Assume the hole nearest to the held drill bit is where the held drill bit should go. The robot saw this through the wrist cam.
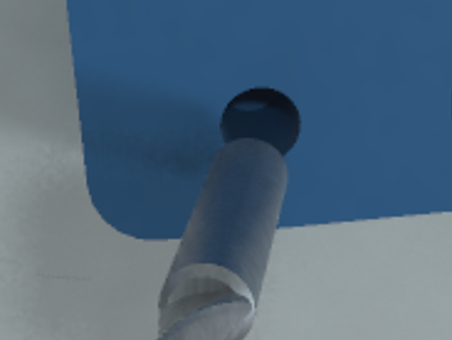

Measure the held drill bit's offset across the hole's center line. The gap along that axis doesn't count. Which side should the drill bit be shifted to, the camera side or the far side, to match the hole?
The camera side, 4.2 mm.

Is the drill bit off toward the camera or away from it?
away

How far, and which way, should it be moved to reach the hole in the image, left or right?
3.0 mm right

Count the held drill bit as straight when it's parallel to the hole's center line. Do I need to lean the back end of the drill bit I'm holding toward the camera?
No.

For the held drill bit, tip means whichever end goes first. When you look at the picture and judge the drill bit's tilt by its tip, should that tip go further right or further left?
The tip should go further left.

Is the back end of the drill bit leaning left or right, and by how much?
Left, 11°

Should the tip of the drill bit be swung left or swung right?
It should be swung left.
